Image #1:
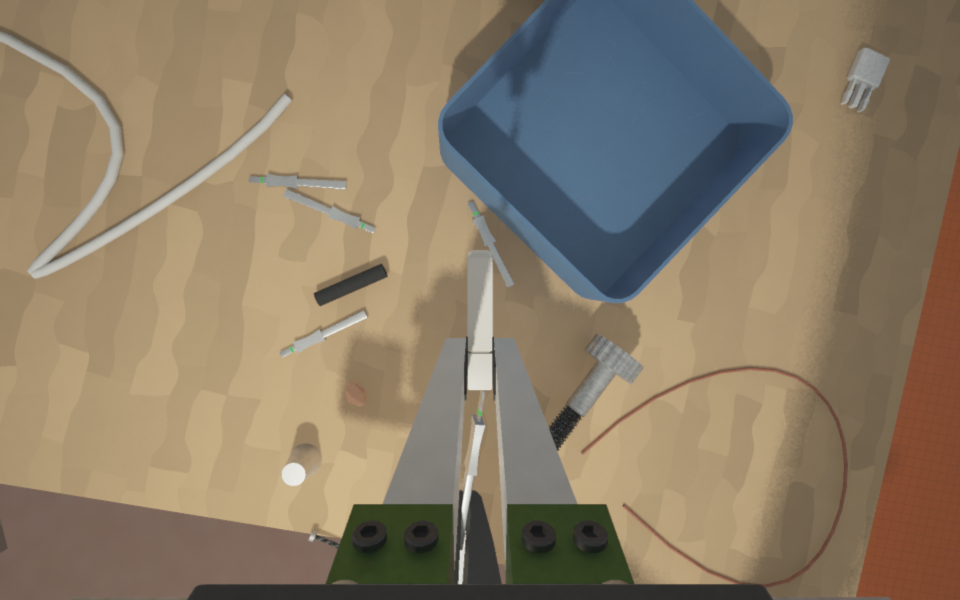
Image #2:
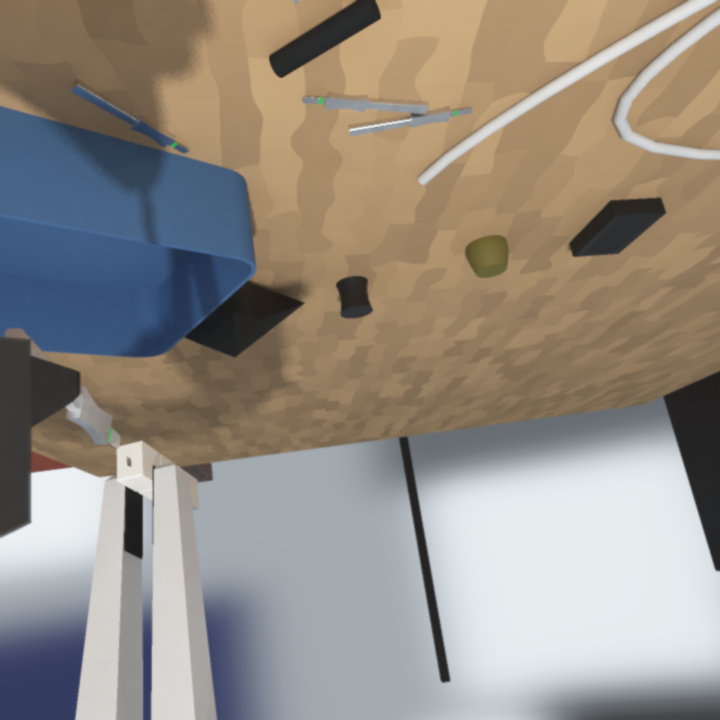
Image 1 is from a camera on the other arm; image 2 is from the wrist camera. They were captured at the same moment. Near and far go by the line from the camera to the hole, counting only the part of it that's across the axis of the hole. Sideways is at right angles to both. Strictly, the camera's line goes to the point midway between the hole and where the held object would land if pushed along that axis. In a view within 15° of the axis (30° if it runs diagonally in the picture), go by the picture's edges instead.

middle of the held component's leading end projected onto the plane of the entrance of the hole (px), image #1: [483, 379]
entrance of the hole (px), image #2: [128, 460]
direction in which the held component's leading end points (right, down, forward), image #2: [0.00, 0.44, 0.90]
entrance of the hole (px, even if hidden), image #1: [480, 383]
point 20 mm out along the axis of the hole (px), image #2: [94, 438]
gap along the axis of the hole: 3.9 mm
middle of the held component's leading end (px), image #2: [118, 443]
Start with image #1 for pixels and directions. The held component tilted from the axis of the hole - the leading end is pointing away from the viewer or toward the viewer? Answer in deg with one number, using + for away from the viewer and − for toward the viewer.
1
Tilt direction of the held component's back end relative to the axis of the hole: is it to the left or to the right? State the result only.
left
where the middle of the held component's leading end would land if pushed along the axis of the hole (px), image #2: [124, 447]
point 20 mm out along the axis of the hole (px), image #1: [480, 435]
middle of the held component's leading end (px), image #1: [483, 389]
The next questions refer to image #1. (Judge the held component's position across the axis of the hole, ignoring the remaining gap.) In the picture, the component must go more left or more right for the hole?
More left
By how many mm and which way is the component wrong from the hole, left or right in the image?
1.2 mm right
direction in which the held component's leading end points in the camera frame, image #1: [0.15, -0.97, -0.20]
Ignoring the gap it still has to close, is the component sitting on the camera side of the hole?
No
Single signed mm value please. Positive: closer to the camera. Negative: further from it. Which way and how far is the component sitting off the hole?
-4.3
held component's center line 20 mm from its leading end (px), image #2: [93, 419]
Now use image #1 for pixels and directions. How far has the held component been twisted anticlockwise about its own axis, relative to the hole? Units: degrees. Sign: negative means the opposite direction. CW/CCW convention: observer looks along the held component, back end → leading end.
-10
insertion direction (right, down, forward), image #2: [0.16, 0.43, 0.89]
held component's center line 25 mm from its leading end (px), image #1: [473, 451]
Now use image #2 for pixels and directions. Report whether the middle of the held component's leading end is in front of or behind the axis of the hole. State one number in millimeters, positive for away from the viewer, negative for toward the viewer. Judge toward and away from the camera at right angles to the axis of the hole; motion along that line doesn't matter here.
3.8
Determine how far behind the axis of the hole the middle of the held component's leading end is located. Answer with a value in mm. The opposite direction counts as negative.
3.8
